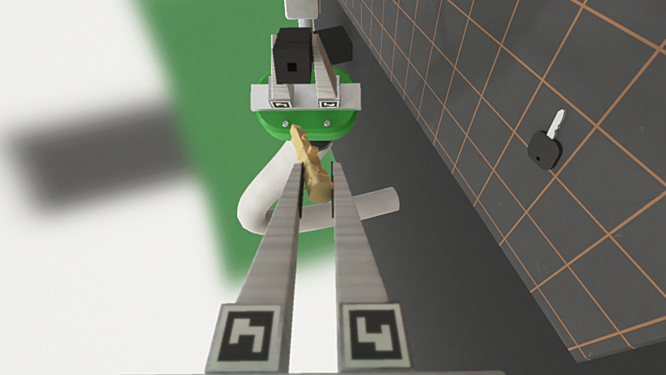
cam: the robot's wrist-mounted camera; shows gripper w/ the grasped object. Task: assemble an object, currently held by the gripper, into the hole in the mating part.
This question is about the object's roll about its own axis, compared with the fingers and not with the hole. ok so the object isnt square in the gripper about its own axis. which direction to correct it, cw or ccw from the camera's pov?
ccw
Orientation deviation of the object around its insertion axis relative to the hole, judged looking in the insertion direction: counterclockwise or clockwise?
clockwise
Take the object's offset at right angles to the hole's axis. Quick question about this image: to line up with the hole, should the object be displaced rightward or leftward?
It should be displaced leftward.
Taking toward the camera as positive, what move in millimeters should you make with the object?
30.5 mm
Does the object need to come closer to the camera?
Yes.
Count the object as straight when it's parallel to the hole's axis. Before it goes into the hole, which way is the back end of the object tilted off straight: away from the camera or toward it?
The back end is tilted 9.5° toward the camera.
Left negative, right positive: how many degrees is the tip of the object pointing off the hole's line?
-13.1°
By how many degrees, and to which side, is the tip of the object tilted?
13.1° to the left
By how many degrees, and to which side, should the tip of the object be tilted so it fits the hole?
13.1° to the right
